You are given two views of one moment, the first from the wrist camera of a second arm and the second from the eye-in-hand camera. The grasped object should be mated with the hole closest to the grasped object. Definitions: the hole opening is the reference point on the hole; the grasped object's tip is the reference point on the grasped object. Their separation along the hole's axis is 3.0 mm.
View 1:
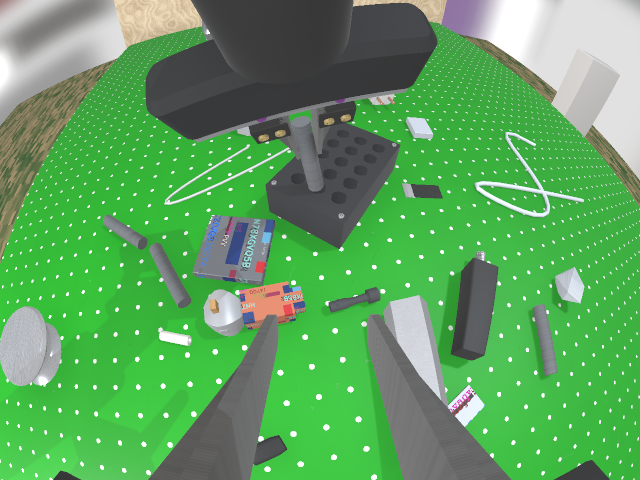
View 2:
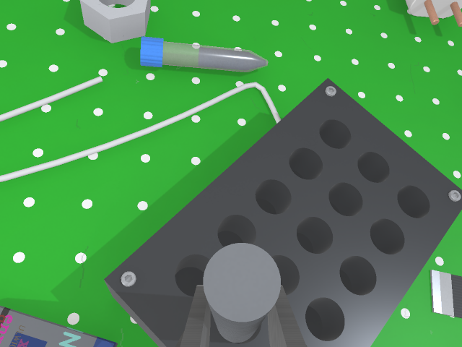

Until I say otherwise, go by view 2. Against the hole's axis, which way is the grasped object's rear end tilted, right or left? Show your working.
Tip at [236, 320]
50 mm back along its center line: [239, 296]
If it were straight, that would be at [283, 297]
The difference has a component of 42.1 px left
At about 4.64 px/mm, that's 42.1 / 4.64 = 9.1 mm
Its rear end leans asin(9.1 / 50) = 10° that way, so its tip points right
Final answer: left
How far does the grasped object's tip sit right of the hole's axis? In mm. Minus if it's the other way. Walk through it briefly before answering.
Tip at [236, 320], hole at [240, 320]
Gap along the axis ≈ 3.0 mm
Pushed straight in, it lands at [235, 321]
Its miss has a component of 5.7 px left
Scale that way ≈ 3.01 px/mm
Offset = 5.7 / 3.01 = 1.9 mm
Final answer: -1.9
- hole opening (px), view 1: [318, 187]
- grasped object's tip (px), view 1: [316, 185]
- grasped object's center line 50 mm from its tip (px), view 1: [305, 140]
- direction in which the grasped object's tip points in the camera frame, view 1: [0.15, 0.52, 0.84]
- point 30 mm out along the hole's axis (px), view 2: [264, 309]
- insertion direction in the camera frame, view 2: [-0.18, 0.42, 0.89]
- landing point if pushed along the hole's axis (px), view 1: [315, 188]
